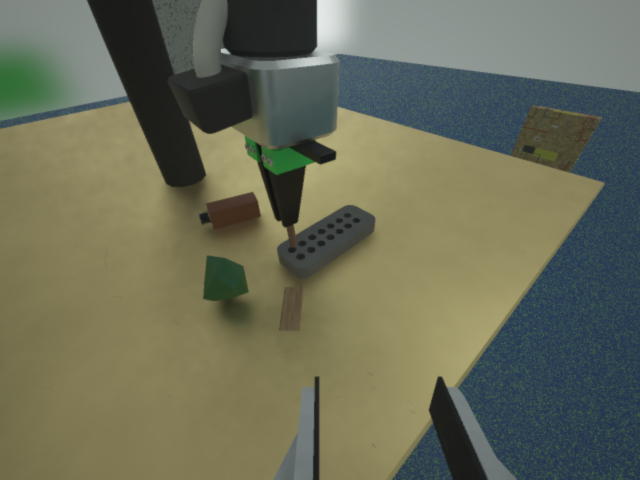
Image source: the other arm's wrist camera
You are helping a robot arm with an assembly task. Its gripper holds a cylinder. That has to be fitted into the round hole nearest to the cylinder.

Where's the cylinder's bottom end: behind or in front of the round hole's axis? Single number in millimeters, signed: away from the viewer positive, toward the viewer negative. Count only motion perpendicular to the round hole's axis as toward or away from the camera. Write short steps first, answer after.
Bottom at (294, 245), round hole at (292, 249)
Gap along the axis ≈ 6.6 mm
Pushed straight in, it lands at (294, 250)
Its miss has a component of 1.0 px toward the viewer
Scale that way ≈ 0.7 px/mm
Offset = 1.0 / 0.7 = 1.4 mm
Final answer: -1.4
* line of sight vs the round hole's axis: 48 degrees
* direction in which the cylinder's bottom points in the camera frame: [0.12, 0.81, 0.58]
